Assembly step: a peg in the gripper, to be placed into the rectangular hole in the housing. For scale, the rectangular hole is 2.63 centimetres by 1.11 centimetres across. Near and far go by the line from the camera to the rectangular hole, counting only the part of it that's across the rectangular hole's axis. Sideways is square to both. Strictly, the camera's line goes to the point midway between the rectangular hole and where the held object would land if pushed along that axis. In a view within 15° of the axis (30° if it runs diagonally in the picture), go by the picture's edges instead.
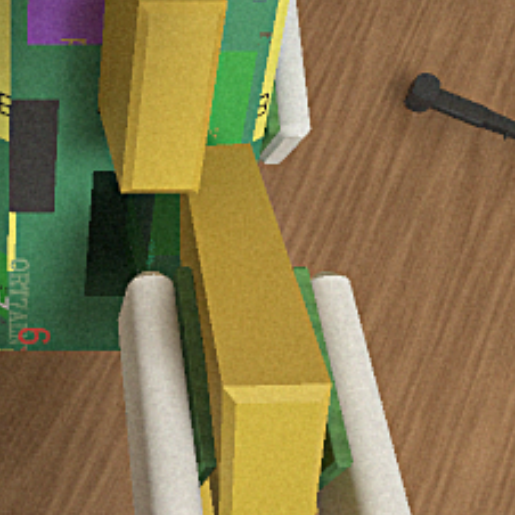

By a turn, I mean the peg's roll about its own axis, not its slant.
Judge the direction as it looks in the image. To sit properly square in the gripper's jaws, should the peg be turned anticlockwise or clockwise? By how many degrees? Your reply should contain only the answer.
Clockwise, 7.7 degrees
